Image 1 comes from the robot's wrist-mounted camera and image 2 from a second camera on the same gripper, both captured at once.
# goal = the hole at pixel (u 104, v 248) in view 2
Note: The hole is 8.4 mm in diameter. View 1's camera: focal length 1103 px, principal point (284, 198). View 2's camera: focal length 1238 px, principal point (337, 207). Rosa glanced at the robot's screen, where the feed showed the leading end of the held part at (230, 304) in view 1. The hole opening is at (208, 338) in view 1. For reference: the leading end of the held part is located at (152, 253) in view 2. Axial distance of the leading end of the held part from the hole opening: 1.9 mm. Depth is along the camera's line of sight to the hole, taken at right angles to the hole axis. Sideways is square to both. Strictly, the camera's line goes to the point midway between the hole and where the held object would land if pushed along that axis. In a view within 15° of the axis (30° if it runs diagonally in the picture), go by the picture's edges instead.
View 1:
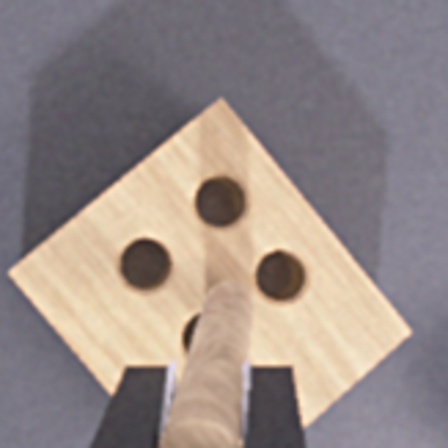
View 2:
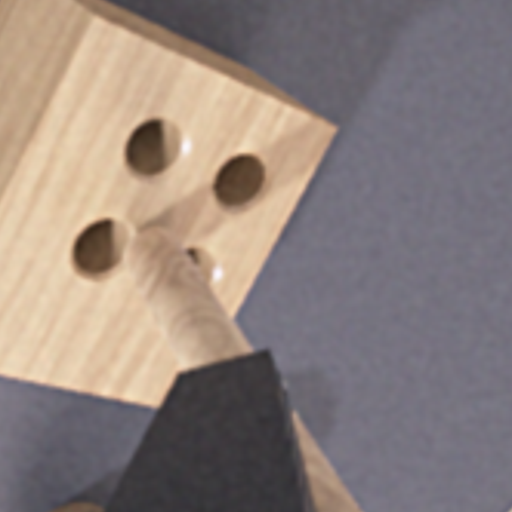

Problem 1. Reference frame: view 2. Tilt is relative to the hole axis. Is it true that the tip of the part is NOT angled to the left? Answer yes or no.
yes
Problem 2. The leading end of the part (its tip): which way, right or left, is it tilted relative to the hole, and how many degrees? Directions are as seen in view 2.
Right, 6.4°
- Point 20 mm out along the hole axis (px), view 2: (172, 321)
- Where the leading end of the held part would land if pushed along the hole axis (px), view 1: (228, 304)
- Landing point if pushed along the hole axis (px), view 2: (145, 246)
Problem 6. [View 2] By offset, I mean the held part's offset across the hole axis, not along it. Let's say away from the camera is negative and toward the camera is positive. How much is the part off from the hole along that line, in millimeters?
-4.6 mm
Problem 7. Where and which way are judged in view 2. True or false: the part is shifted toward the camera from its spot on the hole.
False
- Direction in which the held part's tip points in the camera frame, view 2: [-0.37, -0.36, 0.86]
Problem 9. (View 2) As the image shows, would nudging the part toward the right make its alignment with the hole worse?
Yes
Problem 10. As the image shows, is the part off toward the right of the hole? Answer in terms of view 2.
Yes
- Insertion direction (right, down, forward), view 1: [-0.17, 0.04, 0.99]
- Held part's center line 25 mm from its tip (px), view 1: (221, 347)
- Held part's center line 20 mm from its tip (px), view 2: (191, 317)
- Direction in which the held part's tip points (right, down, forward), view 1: [0.00, -0.13, 0.99]
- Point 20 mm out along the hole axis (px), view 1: (222, 350)
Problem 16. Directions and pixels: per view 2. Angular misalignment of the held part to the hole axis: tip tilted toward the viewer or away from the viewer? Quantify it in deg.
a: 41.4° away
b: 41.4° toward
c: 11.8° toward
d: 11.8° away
d
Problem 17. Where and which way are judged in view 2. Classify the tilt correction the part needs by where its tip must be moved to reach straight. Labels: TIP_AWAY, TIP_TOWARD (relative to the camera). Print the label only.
TIP_TOWARD
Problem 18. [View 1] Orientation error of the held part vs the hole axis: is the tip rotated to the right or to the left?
Right
